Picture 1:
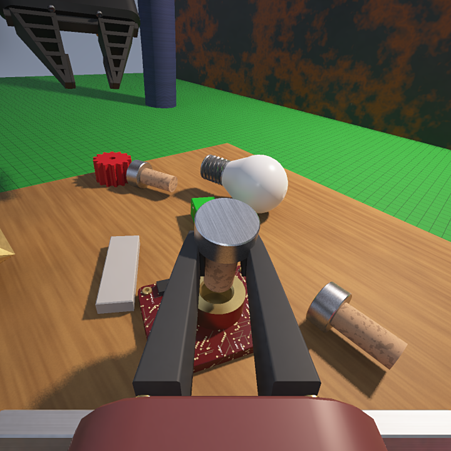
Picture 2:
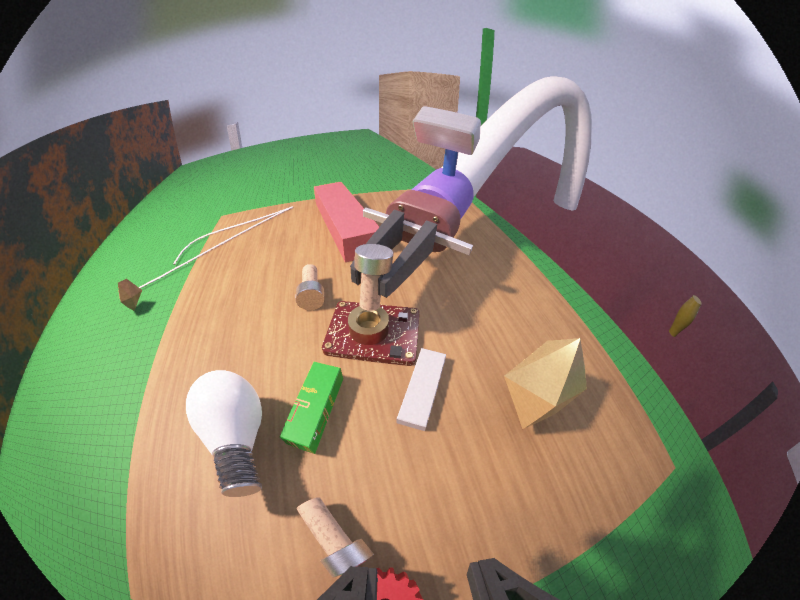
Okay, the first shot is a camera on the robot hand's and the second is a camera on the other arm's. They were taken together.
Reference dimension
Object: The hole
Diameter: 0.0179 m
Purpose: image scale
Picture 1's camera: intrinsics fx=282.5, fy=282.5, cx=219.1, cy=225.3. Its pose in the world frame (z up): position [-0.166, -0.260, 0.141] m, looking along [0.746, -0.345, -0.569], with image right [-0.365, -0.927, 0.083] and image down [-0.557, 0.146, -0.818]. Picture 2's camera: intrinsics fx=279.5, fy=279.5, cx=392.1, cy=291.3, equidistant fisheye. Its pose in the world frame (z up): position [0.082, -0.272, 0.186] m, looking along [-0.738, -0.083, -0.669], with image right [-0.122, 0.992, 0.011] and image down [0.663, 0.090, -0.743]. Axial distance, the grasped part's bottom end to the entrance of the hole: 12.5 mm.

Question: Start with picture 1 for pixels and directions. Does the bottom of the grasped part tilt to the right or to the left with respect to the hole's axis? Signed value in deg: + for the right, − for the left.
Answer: -1
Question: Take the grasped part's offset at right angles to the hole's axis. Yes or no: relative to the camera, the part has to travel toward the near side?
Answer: No
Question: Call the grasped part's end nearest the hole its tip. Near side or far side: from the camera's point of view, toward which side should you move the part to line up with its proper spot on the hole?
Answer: Far side
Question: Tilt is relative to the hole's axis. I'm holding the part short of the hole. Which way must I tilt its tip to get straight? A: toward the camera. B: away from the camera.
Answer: A
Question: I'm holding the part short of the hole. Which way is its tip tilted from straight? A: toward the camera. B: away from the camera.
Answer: B
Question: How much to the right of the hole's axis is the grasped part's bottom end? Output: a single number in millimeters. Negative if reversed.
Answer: 0
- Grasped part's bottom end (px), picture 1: [218, 279]
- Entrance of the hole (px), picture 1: [216, 289]
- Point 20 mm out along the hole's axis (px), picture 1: [219, 263]
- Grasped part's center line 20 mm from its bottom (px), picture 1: [222, 256]
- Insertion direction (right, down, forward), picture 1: [-0.08, 0.82, 0.57]
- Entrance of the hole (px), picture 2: [368, 318]
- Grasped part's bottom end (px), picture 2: [369, 304]
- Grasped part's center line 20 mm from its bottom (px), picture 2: [371, 282]
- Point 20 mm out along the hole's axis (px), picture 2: [366, 300]
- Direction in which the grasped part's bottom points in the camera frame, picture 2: [-0.11, 0.85, 0.51]
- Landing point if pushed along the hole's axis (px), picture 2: [370, 315]
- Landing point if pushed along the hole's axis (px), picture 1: [216, 295]
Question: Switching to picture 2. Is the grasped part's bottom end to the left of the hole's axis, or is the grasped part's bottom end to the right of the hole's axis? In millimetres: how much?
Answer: 2 mm right
